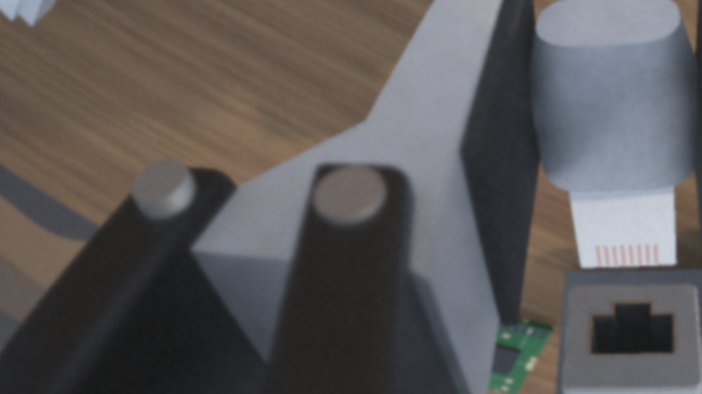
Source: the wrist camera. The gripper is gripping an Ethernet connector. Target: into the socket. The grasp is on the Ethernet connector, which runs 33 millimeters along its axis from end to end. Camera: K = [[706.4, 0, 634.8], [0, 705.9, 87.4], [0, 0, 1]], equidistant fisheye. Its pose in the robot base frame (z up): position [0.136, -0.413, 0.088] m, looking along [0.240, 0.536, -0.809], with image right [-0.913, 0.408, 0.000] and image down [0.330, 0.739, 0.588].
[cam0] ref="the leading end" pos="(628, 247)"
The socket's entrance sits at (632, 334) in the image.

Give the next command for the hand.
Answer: It's lined up and straight, so push it straight in.
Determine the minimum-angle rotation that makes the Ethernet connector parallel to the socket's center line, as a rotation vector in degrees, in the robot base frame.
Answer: [-2, 1, -2]
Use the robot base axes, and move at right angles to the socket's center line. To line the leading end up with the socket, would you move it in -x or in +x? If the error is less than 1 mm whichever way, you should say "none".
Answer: none
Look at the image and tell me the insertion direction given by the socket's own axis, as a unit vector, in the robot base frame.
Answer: [0.38, 0.92, 0.00]
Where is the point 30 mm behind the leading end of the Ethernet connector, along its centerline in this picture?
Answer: (610, 43)
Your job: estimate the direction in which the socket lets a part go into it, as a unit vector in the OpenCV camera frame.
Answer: [0.03, 0.81, 0.59]
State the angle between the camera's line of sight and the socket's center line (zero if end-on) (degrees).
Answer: 34°
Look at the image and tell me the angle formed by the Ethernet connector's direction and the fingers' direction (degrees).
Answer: 93°
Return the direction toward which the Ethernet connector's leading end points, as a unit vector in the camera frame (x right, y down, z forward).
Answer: [0.06, 0.82, 0.56]
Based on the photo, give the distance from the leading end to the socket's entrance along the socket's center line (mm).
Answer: 20.1 mm
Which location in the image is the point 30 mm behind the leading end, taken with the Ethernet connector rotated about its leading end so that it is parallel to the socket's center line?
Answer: (619, 47)
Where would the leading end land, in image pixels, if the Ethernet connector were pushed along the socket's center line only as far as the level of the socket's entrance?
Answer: (633, 335)
